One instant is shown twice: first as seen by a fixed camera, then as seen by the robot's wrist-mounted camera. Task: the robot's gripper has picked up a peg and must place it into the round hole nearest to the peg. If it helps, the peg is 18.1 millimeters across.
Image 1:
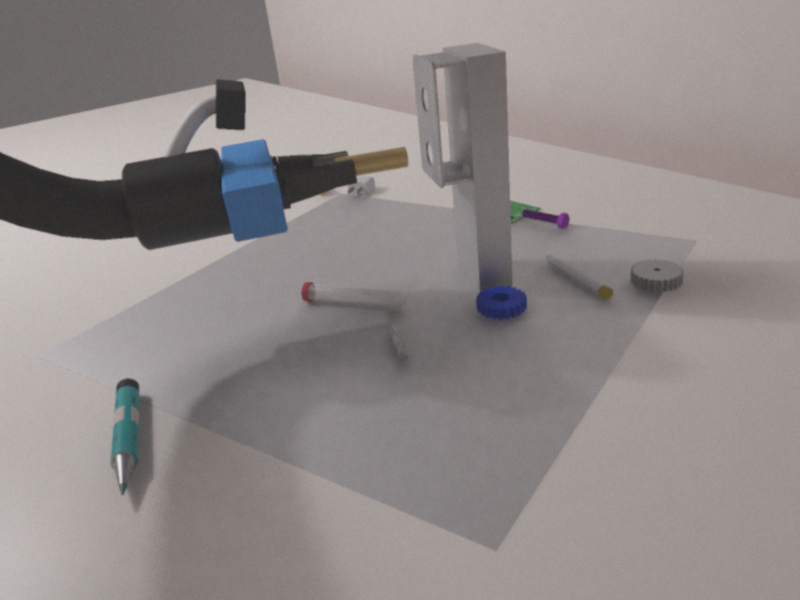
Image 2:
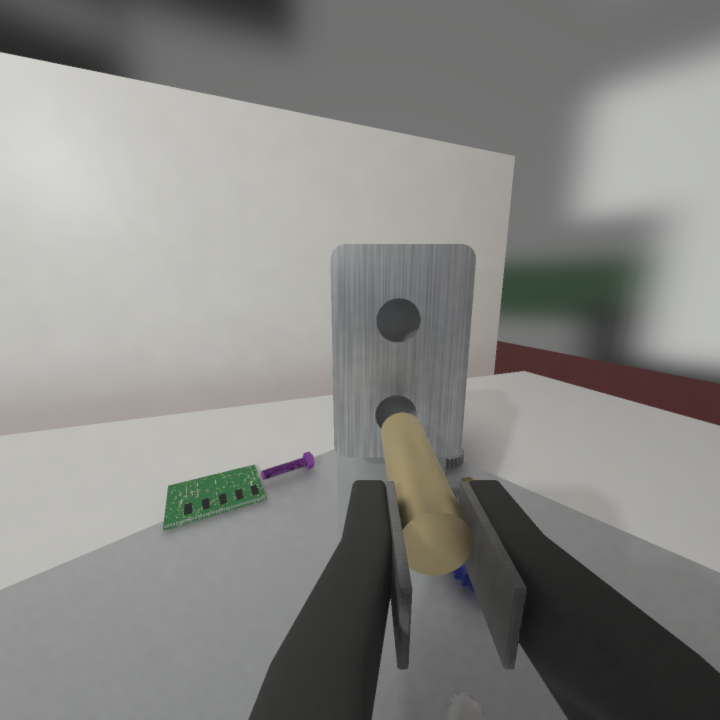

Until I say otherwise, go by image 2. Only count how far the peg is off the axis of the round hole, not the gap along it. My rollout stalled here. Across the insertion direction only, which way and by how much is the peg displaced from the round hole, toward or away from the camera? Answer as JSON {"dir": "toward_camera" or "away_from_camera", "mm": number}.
{"dir": "toward_camera", "mm": 0.9}
